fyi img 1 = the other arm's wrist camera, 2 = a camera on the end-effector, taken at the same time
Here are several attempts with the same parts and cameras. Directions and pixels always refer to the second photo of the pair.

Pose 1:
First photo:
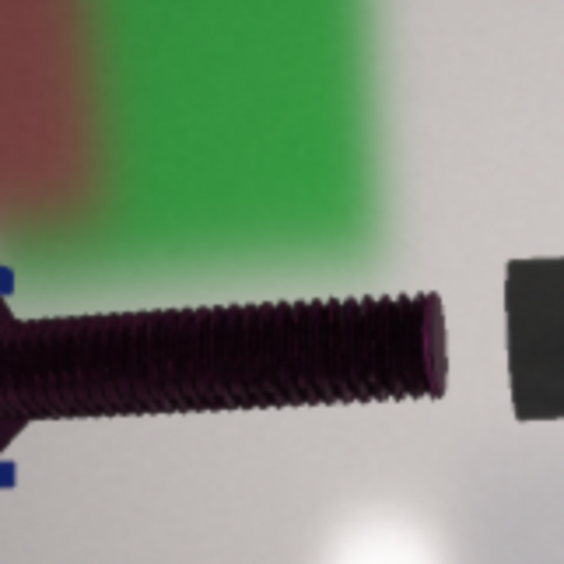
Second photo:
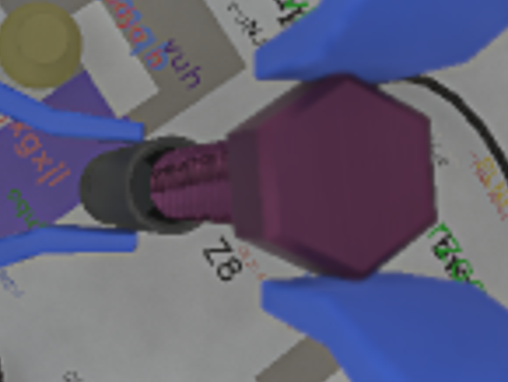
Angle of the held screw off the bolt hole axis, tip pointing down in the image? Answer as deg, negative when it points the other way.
0
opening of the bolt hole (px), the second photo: (172, 185)

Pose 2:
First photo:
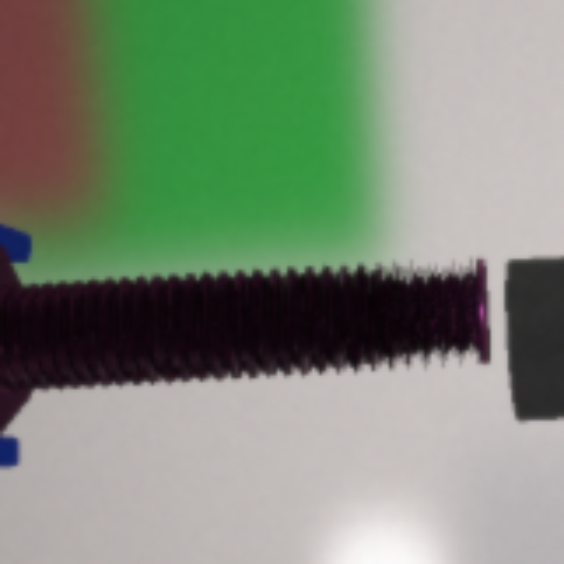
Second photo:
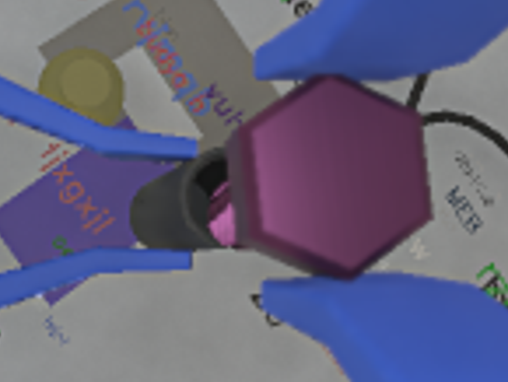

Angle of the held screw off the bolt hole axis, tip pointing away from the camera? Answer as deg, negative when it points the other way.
7
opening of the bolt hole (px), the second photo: (229, 196)

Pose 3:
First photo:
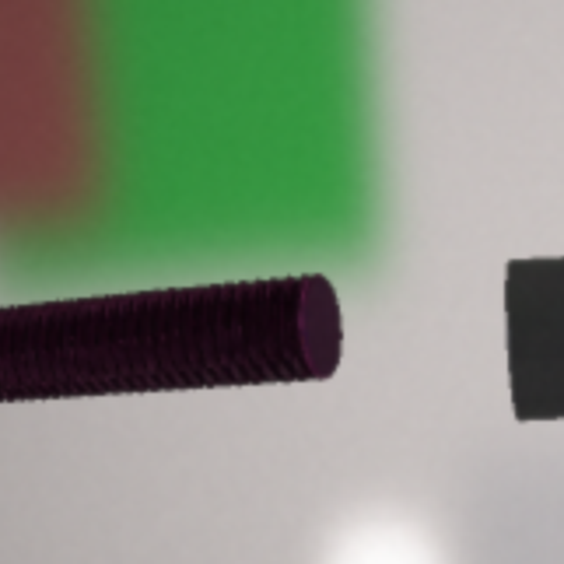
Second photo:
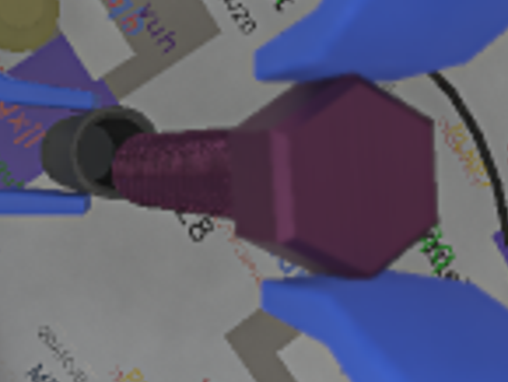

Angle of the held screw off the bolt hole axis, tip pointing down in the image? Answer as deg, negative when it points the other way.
0
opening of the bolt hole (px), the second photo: (116, 152)

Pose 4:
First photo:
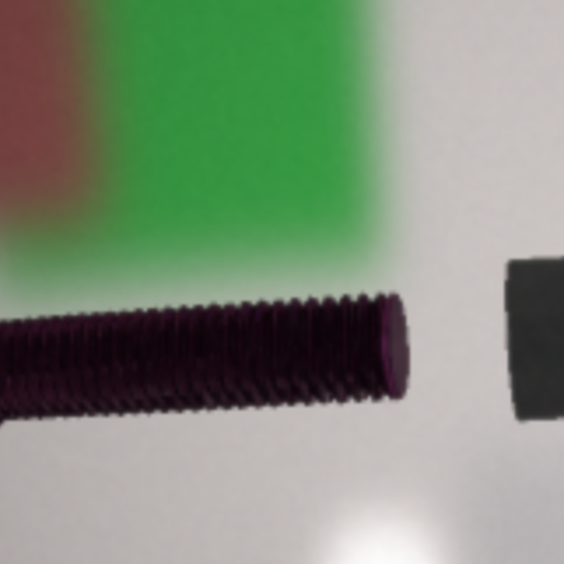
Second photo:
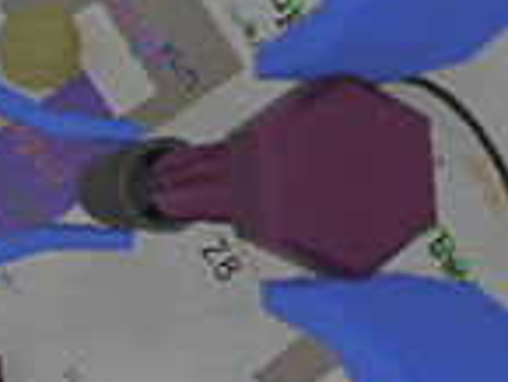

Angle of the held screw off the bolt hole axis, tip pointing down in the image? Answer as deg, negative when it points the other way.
0
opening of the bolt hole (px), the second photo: (166, 184)

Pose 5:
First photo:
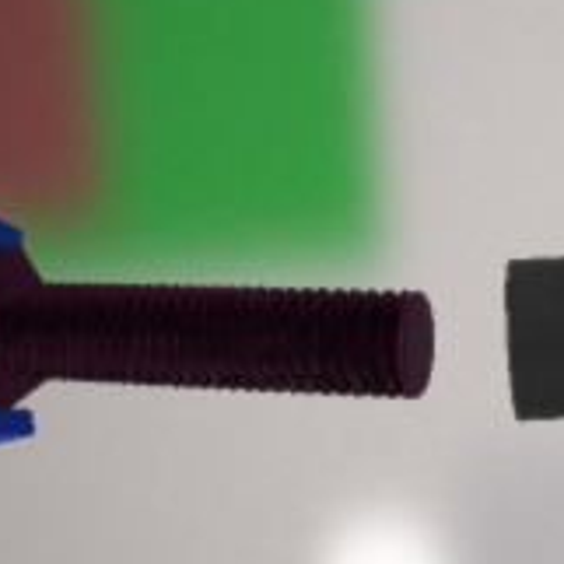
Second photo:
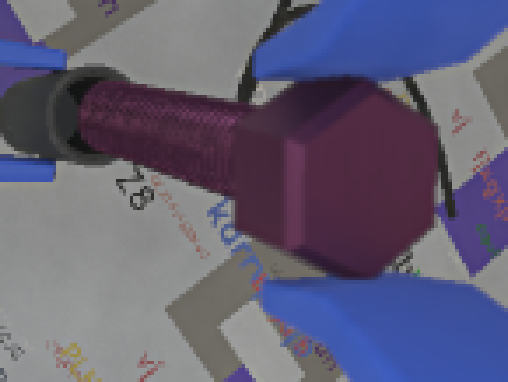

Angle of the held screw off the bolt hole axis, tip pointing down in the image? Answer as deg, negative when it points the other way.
-6
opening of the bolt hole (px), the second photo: (95, 115)
